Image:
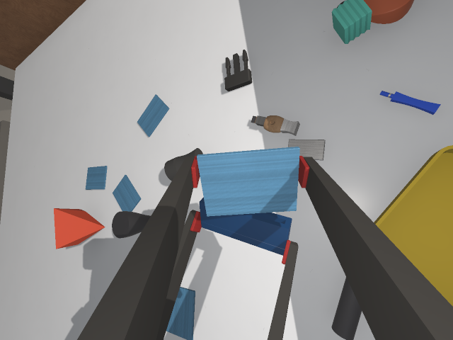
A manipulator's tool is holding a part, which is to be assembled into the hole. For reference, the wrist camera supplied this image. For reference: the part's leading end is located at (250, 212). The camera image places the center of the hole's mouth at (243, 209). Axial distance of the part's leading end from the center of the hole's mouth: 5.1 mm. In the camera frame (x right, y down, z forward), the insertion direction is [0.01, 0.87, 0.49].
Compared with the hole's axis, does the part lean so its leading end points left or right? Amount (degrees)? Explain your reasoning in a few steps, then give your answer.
Leading end at (250, 212)
30 mm back along its center line: (248, 170)
If it were straight, that would be at (253, 170)
The difference has a component of 4.7 px left
At about 1.79 px/mm, that's 4.7 / 1.79 = 2.6 mm
Its tail end leans asin(2.6 / 30) = 5° that way, so its leading end points right
Final answer: 5° right

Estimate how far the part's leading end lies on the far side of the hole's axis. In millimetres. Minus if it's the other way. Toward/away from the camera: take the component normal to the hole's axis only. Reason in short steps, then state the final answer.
Leading end at (250, 212), hole at (243, 209)
Gap along the axis ≈ 5.1 mm
Pushed straight in, it lands at (250, 218)
Its miss has a component of 8.4 px toward the camera
Scale that way ≈ 1.01 px/mm
Offset = 8.4 / 1.01 = 8.3 mm
Final answer: -8.3

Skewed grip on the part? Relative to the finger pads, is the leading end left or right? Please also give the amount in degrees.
5° right

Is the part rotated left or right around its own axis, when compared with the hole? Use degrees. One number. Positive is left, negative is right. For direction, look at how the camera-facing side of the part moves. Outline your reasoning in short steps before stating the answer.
Across its leading end, its midline runs from (207, 215) to (295, 209)
Matched to the hole, that would run from (212, 204) to (296, 222)
So it's rolled about 24° right
Final answer: -24
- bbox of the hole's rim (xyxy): [205, 197, 286, 224]
